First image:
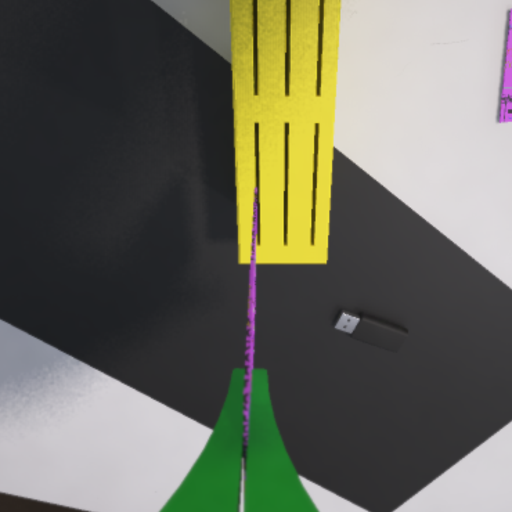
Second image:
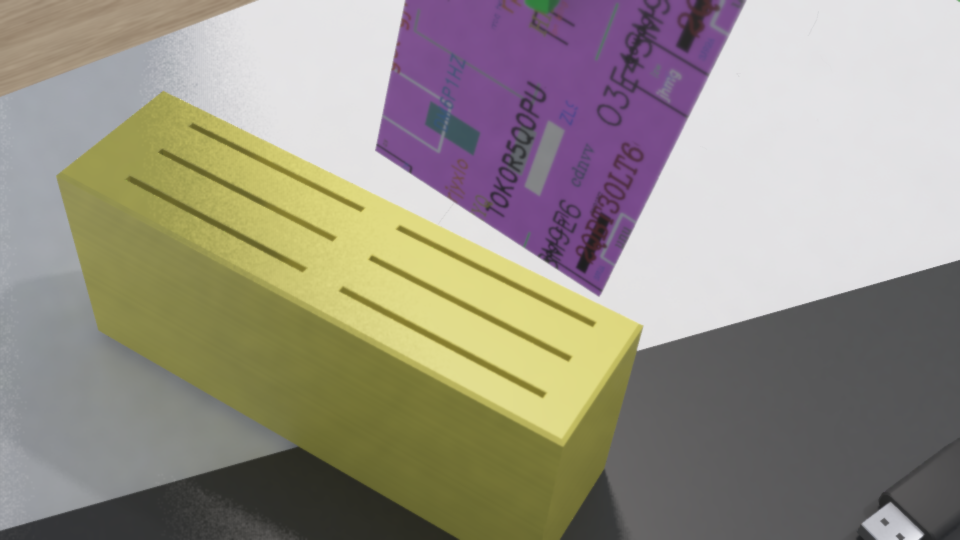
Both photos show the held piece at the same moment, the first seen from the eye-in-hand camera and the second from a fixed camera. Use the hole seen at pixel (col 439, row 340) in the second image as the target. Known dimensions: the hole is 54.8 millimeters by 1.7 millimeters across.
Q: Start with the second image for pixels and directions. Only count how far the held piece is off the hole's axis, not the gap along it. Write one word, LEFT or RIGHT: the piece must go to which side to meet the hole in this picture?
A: LEFT

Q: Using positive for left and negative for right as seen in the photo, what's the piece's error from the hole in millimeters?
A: -7.4 mm

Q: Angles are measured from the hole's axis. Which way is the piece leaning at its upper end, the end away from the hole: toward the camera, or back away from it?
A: Toward the camera

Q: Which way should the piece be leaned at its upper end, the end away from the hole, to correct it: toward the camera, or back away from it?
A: Back away from it

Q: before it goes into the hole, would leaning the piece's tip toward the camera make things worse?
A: no

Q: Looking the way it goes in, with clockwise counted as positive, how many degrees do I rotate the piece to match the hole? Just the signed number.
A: -2

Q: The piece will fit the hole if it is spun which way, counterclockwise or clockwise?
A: counterclockwise

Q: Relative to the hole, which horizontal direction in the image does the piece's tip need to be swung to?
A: Right

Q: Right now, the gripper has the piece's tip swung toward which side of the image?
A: Left

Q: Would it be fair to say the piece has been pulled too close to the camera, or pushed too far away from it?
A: pulled
